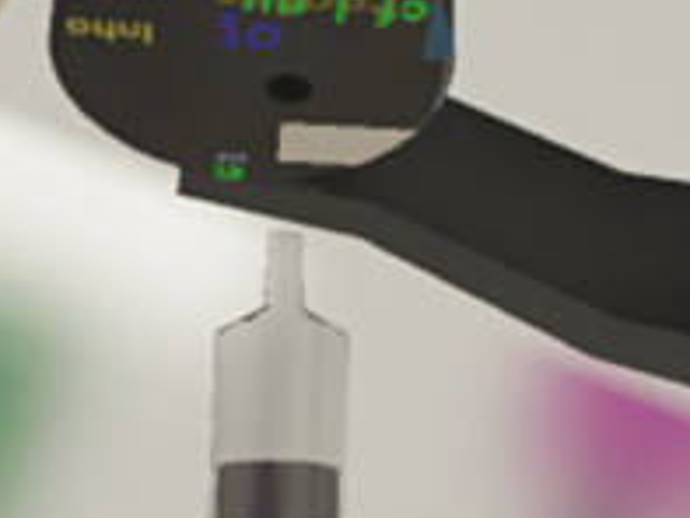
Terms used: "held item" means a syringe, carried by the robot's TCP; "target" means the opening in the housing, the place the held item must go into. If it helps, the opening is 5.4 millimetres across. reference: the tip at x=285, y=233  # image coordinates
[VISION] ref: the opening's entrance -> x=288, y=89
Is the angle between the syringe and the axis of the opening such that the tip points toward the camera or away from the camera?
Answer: toward

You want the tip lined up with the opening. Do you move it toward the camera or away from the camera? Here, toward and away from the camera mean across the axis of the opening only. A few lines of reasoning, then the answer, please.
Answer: Tip at x=285, y=233, opening at x=288, y=89
Gap along the axis ≈ 20.2 mm
Pushed straight in, it lands at x=289, y=80
Its miss has a component of 8.4 px toward the camera
Scale that way ≈ 5.49 px/mm
Offset = 8.4 / 5.49 = 1.5 mm
Final answer: away

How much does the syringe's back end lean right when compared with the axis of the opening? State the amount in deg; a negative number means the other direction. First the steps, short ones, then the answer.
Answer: Tip at x=285, y=233
20 mm back along its center line: x=280, y=418
If it were straight, that would be at x=280, y=401
The difference has a component of 0.1 px left
At about 9.74 px/mm, that's 0.1 / 9.74 = 0.0 mm
Its back end leans asin(0.0 / 20) = 0° that way
Final answer: 0
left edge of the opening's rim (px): x=264, y=88
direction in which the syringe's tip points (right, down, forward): [0.02, -0.98, 0.18]
